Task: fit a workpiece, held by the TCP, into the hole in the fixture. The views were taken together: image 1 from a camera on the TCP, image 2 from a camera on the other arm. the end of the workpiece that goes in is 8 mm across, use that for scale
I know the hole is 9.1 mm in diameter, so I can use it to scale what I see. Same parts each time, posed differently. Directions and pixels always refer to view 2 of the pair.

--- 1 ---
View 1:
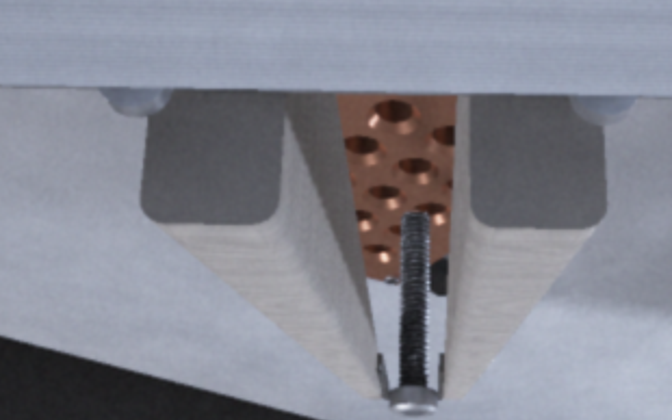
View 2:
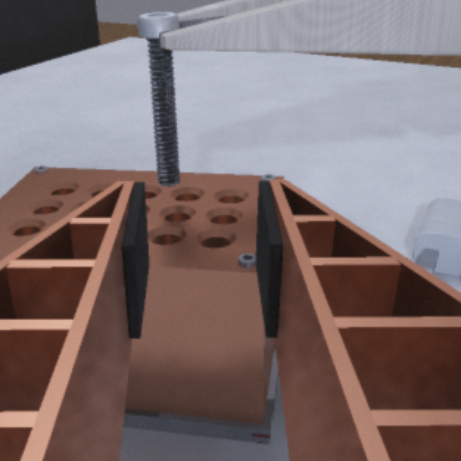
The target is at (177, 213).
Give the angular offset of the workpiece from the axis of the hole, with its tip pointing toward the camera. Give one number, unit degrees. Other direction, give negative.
0

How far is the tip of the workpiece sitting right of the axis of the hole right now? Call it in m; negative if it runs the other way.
-0.0022
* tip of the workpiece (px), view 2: (169, 182)

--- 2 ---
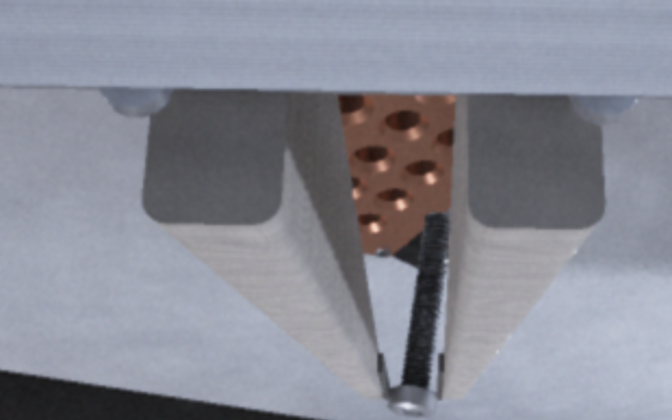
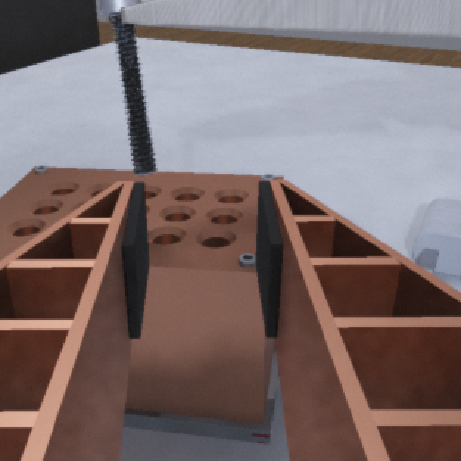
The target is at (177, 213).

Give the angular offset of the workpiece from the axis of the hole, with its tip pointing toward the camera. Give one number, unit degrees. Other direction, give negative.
13

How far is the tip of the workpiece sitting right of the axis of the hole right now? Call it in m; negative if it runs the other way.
-0.0095
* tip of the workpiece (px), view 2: (145, 173)

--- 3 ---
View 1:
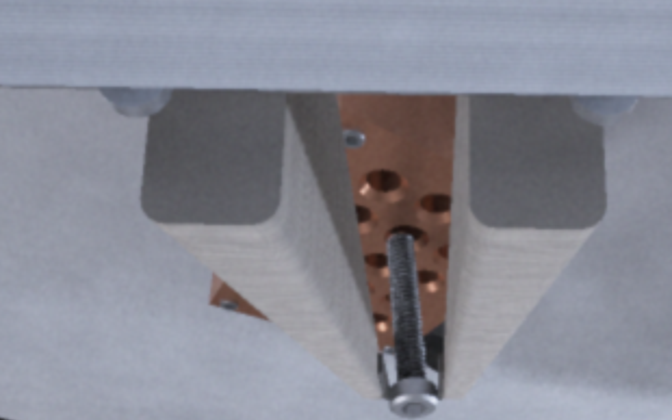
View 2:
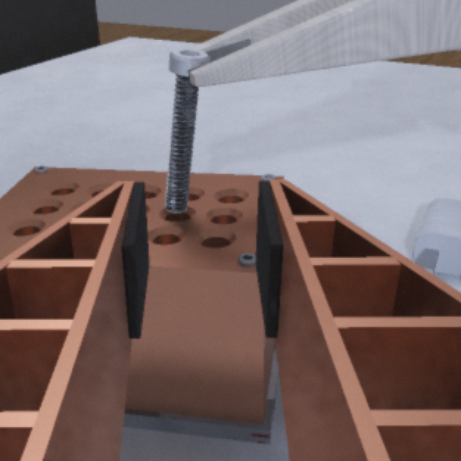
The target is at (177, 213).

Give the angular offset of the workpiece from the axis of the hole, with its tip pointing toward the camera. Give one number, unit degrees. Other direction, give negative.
-3

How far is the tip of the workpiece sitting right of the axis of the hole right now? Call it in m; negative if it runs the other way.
-0.0004
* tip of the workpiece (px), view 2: (175, 208)

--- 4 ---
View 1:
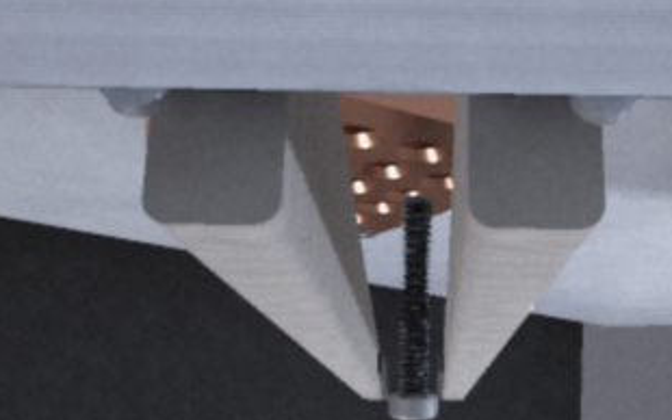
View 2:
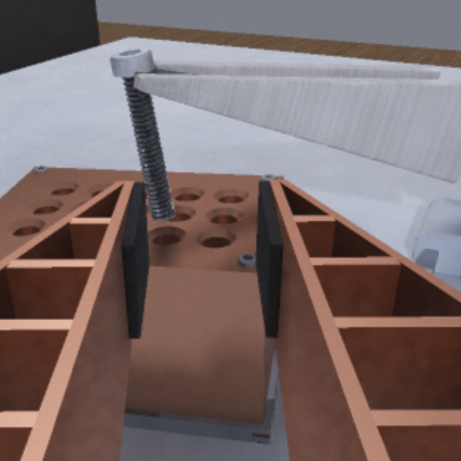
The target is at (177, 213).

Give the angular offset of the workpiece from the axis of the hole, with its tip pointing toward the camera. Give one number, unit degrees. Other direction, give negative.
-1

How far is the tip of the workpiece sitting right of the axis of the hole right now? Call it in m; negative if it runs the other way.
-0.0047
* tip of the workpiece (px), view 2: (163, 216)

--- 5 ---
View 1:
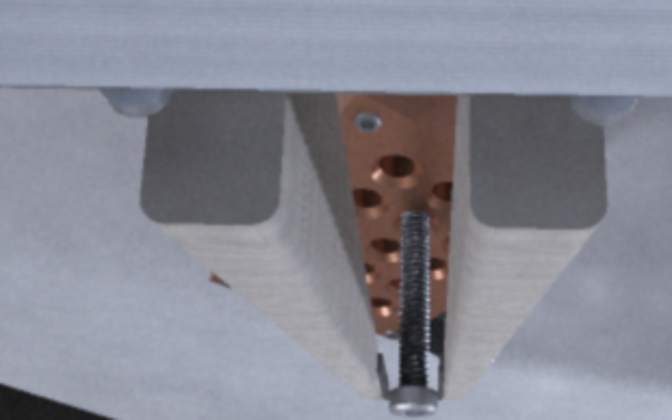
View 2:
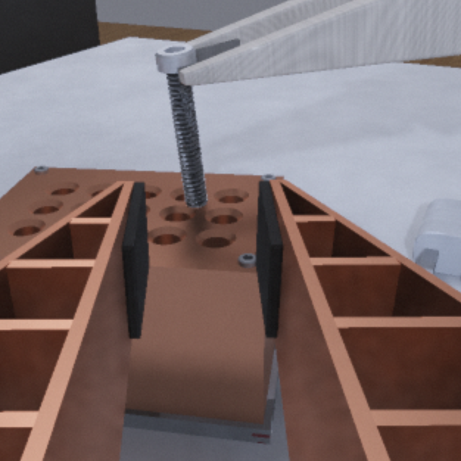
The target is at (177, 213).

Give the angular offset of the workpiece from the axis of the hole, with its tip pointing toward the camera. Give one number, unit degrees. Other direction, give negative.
-4

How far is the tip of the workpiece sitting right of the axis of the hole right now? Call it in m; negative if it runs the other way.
0.0070
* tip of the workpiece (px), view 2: (197, 203)
